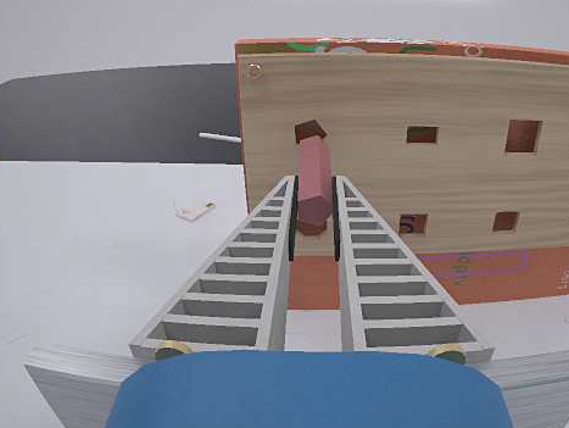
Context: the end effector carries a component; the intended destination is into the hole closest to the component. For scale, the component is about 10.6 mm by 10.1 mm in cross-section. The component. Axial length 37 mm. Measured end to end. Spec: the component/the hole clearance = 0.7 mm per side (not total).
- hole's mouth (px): [309, 135]
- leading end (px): [313, 148]
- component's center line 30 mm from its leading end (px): [314, 196]
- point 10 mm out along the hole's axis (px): [308, 146]
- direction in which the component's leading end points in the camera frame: [-0.03, -0.52, 0.85]
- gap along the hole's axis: 3.7 mm
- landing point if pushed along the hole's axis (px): [313, 144]

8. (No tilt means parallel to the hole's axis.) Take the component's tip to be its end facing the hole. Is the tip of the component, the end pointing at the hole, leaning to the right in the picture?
No

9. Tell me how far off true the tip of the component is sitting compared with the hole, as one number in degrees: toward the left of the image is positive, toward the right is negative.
2°

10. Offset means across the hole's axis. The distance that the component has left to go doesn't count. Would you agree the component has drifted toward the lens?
No

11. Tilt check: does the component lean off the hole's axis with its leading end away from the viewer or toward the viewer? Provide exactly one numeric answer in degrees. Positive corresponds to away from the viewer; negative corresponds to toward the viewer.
-4

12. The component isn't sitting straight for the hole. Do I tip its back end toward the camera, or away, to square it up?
Toward

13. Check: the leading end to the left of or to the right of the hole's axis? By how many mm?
right, 1.5 mm
